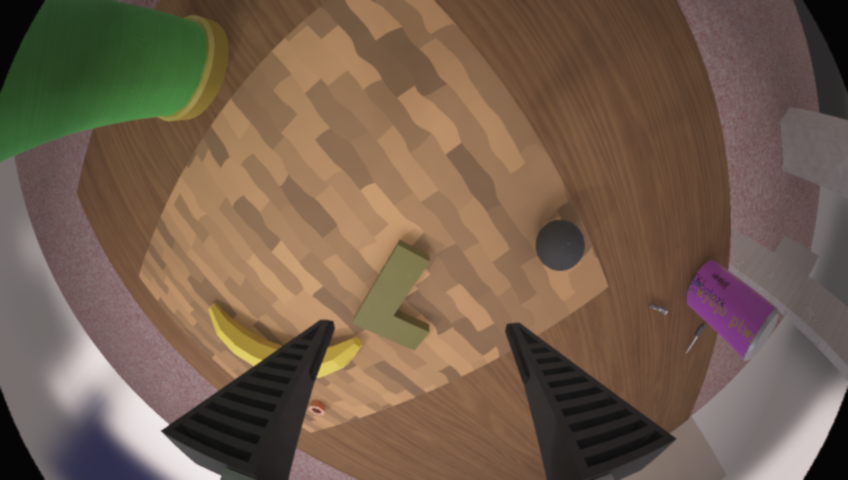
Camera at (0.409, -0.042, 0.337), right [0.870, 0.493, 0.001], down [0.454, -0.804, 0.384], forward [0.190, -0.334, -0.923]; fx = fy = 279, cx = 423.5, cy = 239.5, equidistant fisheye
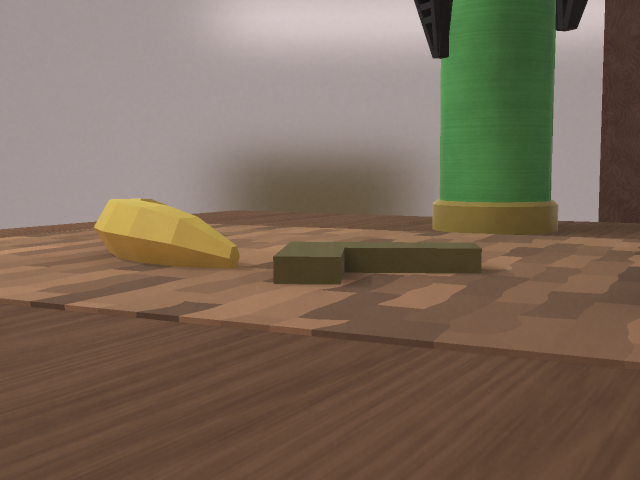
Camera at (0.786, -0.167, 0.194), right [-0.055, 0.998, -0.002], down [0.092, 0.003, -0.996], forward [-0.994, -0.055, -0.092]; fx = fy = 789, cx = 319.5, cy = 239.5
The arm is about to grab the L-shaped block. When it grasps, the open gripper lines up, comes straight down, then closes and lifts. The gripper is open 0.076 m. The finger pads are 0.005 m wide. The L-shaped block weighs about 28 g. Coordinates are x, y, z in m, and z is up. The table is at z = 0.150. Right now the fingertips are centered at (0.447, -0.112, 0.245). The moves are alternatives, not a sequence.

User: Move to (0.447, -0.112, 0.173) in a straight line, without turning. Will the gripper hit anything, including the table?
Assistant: No

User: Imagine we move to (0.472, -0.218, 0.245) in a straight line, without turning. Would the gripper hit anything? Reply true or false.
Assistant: false

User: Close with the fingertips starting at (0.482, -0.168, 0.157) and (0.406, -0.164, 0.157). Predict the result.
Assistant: It's held firmly, and lifts cleanly.

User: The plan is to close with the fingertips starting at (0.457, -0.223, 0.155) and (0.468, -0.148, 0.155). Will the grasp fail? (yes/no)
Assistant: no

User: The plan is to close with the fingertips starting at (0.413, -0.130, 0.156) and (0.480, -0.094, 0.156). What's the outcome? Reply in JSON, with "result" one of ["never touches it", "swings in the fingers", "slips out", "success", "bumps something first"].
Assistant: {"result": "slips out"}

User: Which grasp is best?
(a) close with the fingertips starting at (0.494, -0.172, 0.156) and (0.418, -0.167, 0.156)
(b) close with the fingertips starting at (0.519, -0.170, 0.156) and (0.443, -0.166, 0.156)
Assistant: (a)

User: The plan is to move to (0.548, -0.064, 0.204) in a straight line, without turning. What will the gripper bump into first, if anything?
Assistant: Nothing

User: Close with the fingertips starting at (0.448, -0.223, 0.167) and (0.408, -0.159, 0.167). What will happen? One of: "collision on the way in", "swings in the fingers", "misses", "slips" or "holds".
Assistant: misses

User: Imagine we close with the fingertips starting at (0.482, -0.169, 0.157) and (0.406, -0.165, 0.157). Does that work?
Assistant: Yes.

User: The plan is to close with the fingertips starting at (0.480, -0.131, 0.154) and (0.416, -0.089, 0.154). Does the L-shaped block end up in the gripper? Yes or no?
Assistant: No
